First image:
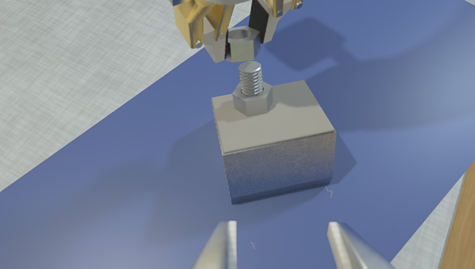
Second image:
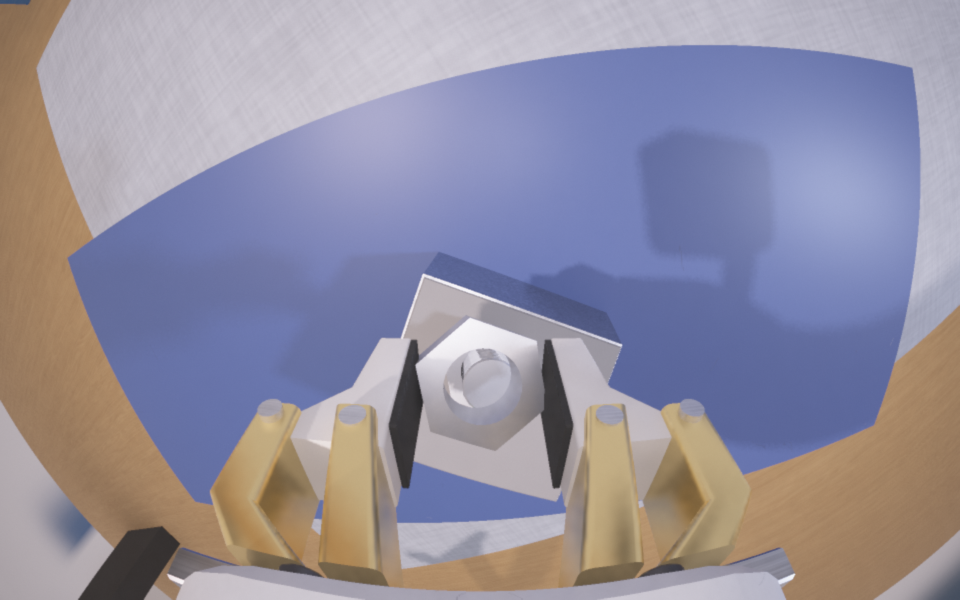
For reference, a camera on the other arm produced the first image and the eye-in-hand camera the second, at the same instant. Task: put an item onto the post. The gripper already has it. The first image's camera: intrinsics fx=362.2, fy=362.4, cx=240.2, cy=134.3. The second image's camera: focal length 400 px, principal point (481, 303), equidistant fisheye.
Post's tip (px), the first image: (249, 66)
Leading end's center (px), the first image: (239, 53)
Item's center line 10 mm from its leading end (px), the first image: (238, 39)
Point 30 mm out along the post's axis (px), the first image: (245, 24)
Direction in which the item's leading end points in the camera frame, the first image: [0.06, 0.80, 0.60]
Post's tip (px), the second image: (491, 386)
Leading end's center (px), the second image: (476, 374)
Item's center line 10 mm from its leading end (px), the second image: (481, 383)
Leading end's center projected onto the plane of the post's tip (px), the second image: (476, 367)
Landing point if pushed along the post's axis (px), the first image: (241, 65)

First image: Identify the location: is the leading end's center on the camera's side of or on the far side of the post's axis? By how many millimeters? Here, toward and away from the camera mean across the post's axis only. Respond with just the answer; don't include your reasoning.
2.8 mm to the far side

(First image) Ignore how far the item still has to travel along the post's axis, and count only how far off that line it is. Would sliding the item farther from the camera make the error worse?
Yes

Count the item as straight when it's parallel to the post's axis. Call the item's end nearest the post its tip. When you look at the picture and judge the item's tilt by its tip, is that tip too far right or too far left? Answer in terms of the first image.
The tip is too far left.
